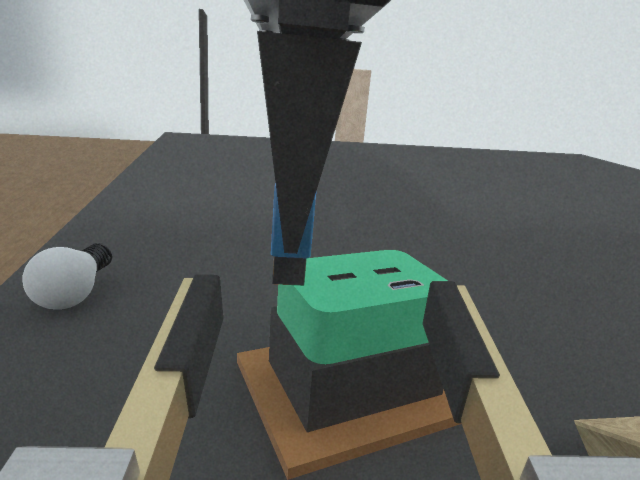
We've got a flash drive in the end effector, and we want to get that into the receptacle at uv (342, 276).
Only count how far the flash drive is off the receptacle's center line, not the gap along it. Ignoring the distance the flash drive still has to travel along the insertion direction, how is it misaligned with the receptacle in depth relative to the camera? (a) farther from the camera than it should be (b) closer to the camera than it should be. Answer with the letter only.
b
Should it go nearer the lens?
No
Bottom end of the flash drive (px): (288, 282)
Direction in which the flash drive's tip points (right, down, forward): [-0.09, 0.94, 0.32]
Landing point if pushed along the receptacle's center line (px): (287, 300)
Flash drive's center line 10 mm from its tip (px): (290, 258)
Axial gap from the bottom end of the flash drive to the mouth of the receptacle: 7.7 mm
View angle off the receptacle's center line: 65°
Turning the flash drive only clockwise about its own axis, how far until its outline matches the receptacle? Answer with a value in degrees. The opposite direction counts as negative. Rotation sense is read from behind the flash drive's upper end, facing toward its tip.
-21
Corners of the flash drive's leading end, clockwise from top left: (272, 279), (304, 281), (304, 286), (272, 284)
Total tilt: 2°
